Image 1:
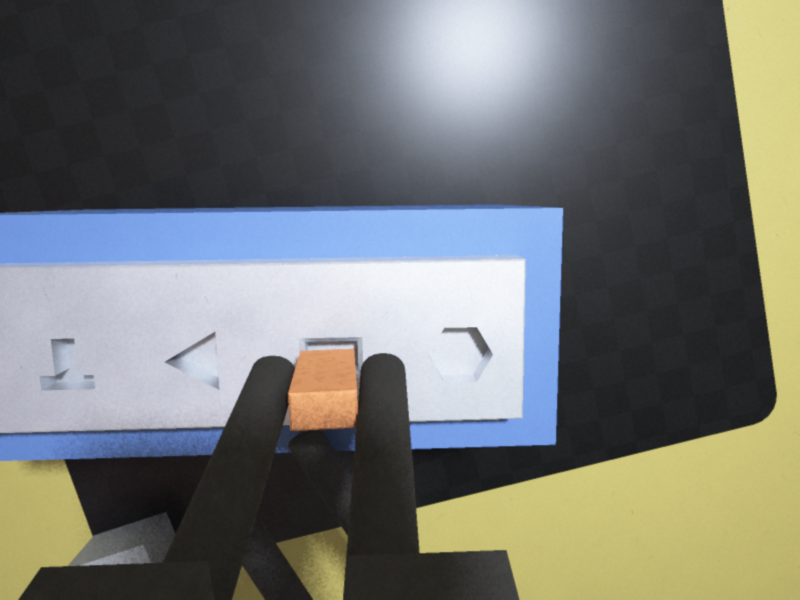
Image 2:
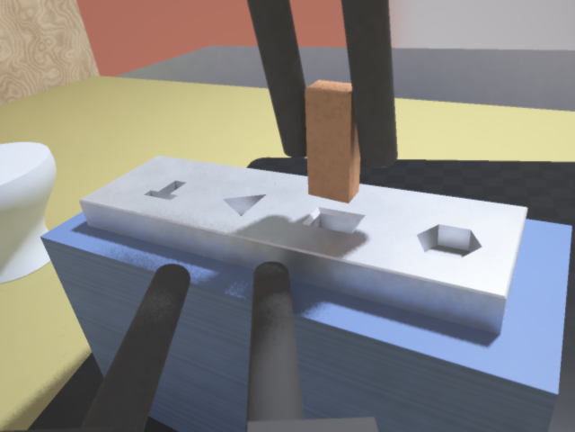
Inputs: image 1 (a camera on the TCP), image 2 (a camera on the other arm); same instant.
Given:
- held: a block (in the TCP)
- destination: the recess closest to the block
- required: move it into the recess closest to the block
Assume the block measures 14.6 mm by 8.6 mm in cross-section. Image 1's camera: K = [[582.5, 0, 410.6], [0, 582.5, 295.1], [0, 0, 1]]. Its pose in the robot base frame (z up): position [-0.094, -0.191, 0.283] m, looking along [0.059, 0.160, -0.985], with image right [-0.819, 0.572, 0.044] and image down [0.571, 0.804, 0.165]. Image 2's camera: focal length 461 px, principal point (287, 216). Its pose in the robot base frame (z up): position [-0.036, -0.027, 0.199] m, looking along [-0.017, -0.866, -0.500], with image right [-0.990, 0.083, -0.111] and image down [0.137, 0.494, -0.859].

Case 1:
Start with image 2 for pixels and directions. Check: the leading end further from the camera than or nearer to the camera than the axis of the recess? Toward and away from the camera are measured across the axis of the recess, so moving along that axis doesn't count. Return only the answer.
Further
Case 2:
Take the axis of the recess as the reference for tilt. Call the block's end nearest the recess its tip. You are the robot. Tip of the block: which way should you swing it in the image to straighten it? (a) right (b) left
a
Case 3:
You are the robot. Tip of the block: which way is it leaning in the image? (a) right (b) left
b
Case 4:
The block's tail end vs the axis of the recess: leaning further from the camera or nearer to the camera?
Nearer
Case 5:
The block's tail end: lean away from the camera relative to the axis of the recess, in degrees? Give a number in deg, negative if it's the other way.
-2
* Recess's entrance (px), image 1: (331, 358)
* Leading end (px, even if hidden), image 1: (327, 364)
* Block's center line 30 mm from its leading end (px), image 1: (324, 401)
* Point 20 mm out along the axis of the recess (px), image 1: (324, 379)
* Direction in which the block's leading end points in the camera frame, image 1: [-0.11, -0.16, 0.98]
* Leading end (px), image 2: (333, 194)
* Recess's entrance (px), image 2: (334, 219)
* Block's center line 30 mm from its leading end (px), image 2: (333, 106)
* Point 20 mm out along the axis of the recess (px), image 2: (330, 166)
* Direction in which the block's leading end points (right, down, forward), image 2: [0.05, 0.84, 0.53]
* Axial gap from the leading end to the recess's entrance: 0.0094 m
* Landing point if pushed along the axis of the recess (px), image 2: (335, 218)
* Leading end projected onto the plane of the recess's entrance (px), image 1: (331, 355)
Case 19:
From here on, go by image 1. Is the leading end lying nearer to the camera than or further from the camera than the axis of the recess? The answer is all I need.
Nearer
